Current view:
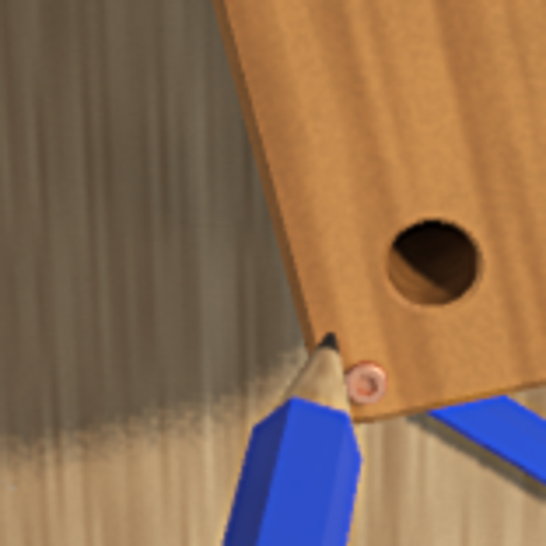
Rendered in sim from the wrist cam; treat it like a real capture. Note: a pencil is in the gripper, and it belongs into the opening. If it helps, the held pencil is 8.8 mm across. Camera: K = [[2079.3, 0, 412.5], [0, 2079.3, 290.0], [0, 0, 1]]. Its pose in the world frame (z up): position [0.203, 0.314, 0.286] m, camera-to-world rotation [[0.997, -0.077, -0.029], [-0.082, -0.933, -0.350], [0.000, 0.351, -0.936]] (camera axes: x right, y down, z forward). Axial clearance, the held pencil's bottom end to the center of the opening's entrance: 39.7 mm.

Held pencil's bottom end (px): (330, 336)
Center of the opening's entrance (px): (432, 266)
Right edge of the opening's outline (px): (478, 267)
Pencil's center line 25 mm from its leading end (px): (291, 515)
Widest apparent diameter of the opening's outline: 92 px
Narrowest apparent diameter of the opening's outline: 86 px
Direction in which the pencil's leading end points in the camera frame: [0.08, -0.51, 0.86]
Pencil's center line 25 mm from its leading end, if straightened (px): (318, 464)
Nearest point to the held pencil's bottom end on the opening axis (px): (436, 424)
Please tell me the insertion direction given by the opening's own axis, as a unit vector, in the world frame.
[0.00, 0.00, -1.00]
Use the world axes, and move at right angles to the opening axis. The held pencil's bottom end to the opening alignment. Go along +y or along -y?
-y
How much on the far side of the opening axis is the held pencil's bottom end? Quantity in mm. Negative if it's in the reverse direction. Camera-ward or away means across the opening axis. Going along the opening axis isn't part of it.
-8
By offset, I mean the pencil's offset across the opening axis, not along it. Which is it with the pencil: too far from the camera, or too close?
Too close to the camera, 8 mm.
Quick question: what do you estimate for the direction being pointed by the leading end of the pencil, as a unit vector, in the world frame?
[0.10, 0.17, -0.98]
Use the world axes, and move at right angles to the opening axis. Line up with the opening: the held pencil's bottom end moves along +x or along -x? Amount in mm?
+x, 8 mm
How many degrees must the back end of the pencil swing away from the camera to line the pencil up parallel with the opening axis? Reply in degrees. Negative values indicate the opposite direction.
-10
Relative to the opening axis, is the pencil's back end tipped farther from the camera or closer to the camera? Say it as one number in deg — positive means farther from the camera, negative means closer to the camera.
10
